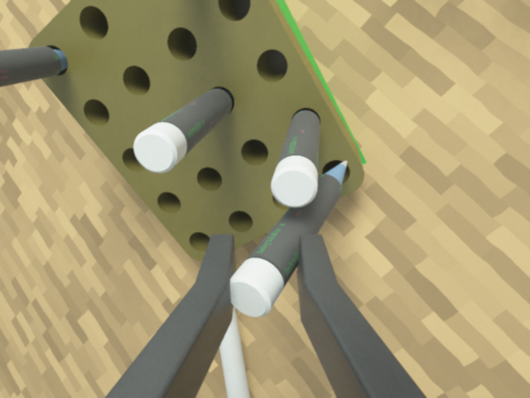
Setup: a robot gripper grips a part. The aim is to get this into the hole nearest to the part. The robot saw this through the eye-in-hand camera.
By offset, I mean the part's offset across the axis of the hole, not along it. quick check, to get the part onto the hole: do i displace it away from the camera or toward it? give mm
away from the camera, 5 mm

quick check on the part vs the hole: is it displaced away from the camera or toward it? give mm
toward the camera, 5 mm

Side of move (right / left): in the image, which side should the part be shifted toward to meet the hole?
Left

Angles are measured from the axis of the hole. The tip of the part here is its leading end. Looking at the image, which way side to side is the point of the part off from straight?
Right
